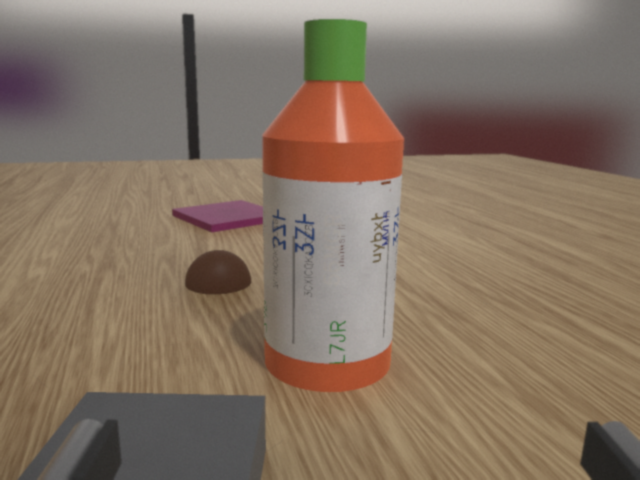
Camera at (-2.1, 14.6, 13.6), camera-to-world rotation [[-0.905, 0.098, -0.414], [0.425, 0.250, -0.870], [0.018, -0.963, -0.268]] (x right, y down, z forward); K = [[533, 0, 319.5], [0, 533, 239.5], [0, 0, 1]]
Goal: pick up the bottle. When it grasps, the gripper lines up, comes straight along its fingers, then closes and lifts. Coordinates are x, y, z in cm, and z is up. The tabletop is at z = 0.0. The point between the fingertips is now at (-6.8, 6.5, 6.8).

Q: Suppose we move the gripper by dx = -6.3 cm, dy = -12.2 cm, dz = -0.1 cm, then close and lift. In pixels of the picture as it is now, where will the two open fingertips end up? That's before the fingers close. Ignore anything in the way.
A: (242, 251) and (450, 253)

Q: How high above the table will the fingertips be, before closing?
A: 6.6 cm

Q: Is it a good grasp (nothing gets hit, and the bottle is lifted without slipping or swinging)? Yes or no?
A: No

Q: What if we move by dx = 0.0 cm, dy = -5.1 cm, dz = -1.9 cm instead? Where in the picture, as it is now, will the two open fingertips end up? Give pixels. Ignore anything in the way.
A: (108, 397) and (427, 399)

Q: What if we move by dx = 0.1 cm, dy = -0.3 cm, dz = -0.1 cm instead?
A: (113, 440) and (566, 441)

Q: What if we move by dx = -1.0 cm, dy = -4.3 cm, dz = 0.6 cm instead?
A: (141, 323) and (480, 325)

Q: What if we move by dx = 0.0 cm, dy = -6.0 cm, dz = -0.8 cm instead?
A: (102, 349) and (411, 351)

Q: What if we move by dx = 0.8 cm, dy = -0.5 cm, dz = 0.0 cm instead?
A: (76, 435) and (534, 437)

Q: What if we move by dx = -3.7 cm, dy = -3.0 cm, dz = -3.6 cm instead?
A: (252, 453) and (565, 454)
